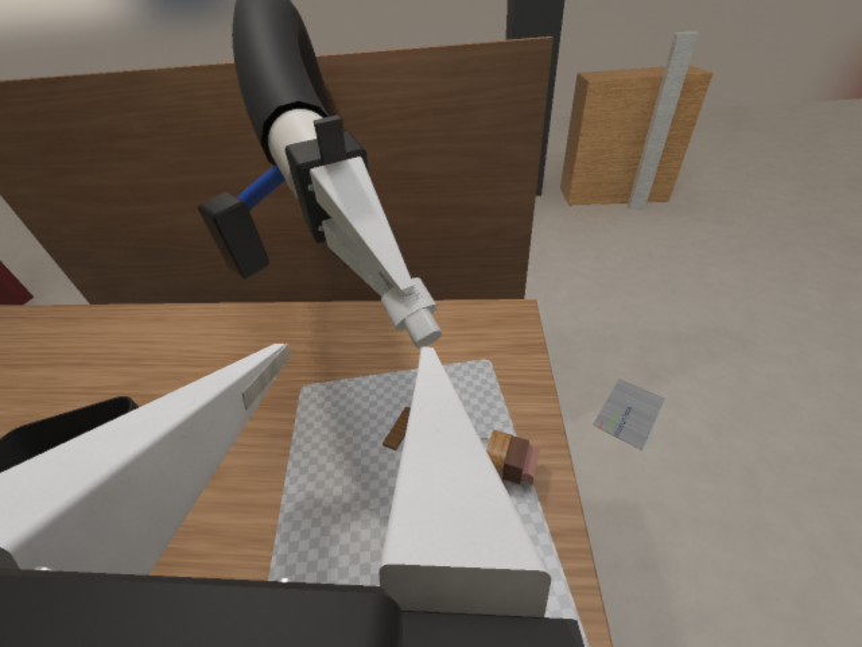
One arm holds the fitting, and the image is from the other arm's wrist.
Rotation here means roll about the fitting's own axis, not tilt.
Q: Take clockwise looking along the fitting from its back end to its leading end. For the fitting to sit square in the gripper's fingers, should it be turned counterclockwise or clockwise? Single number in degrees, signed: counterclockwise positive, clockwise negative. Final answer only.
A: +17.6
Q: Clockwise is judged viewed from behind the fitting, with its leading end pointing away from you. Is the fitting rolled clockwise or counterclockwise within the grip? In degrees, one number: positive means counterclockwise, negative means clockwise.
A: -17.6
